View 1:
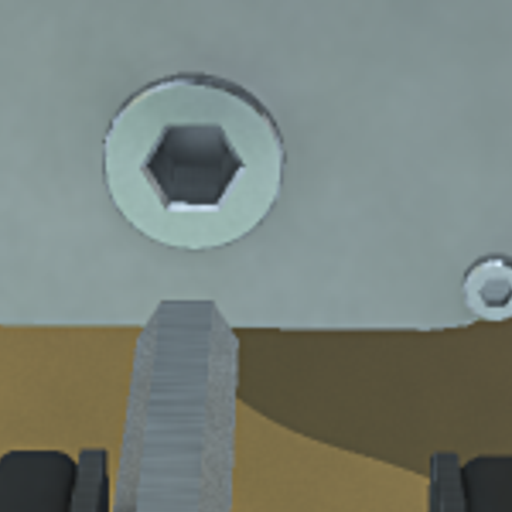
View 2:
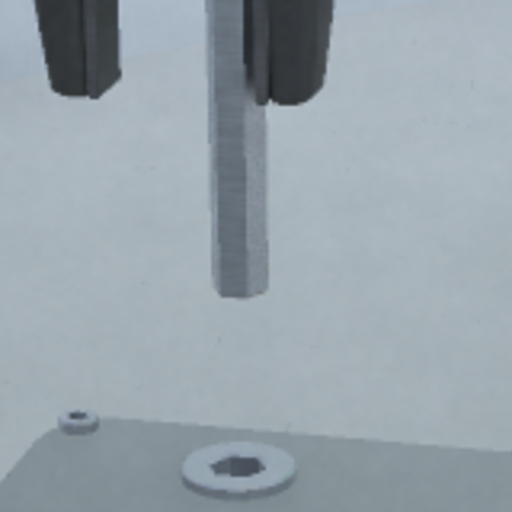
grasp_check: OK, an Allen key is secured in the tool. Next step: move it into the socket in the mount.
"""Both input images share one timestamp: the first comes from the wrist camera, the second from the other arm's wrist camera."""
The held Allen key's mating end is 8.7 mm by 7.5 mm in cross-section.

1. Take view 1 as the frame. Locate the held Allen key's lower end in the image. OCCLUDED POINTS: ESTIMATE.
(187, 337)

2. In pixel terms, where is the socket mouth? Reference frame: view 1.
(193, 168)

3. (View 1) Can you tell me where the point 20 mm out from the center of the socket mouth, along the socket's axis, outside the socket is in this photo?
(184, 255)

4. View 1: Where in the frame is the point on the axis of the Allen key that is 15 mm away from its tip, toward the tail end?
(180, 423)

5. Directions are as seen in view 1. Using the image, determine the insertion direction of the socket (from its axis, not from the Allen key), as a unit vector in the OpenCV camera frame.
[0.00, -0.51, 0.86]

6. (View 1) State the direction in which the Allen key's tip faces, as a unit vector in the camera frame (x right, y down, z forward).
[0.00, -0.51, 0.86]

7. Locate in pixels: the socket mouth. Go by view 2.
(238, 464)

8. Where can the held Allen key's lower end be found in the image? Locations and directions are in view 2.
(240, 290)

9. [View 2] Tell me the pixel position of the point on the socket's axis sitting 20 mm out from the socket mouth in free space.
(236, 341)

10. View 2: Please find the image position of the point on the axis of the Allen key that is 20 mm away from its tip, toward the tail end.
(237, 161)

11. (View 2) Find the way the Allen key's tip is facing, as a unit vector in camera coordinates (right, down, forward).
[0.06, 0.91, 0.42]

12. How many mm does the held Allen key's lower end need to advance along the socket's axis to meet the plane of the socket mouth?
26.1 mm

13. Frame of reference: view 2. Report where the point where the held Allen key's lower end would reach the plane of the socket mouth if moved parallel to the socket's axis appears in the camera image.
(243, 450)

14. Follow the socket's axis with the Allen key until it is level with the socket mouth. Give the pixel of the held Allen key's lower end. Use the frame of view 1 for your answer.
(199, 216)

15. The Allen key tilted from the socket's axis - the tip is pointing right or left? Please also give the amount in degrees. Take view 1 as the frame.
0°

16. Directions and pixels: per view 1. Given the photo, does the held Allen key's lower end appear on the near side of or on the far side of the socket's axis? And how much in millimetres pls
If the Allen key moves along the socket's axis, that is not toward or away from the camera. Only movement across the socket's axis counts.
4.8 mm to the far side

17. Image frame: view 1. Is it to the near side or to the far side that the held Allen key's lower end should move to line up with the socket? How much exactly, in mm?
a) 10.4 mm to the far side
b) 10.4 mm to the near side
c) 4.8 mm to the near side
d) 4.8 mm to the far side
c

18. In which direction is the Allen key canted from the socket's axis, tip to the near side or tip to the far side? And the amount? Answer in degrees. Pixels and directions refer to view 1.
0°

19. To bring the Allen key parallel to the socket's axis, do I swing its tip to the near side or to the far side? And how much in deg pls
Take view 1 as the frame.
0°
